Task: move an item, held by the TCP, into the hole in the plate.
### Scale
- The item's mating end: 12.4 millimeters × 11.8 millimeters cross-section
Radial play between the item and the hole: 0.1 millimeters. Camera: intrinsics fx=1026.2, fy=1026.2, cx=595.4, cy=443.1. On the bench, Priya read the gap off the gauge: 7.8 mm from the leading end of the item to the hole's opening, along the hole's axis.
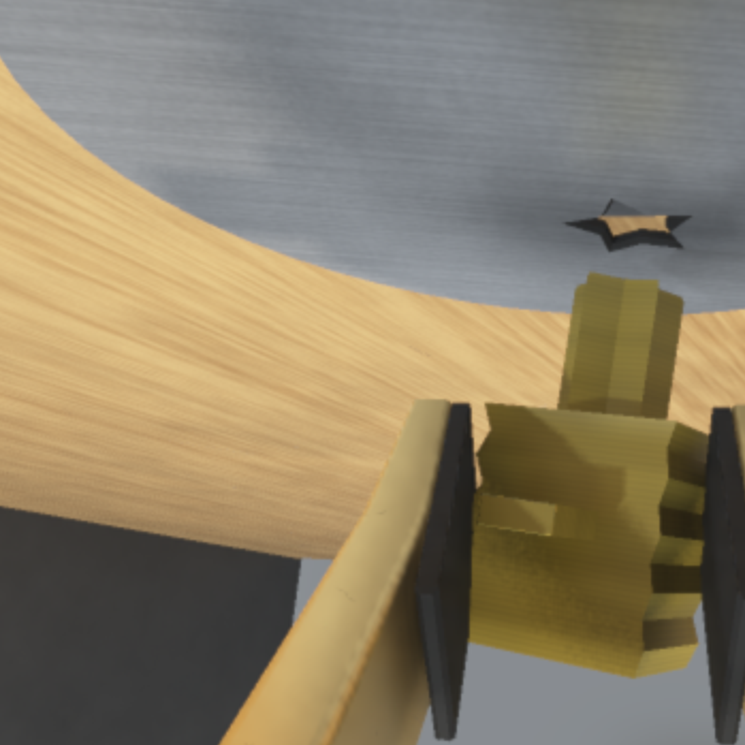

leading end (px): (628, 286)
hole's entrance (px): (631, 228)
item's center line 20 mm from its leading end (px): (601, 466)
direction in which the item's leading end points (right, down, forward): [0.15, -0.99, 0.07]
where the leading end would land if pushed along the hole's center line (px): (633, 220)
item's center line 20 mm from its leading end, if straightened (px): (614, 465)
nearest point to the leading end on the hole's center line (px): (626, 293)
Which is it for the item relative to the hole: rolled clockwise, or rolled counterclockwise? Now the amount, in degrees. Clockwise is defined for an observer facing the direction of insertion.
24° counterclockwise
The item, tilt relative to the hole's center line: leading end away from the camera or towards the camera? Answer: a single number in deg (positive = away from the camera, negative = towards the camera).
-7
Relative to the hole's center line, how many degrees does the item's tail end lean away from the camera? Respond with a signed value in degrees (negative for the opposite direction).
7
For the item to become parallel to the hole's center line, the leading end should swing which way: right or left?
left
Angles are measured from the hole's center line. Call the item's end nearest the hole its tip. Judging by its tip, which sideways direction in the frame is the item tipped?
Right
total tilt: 8°
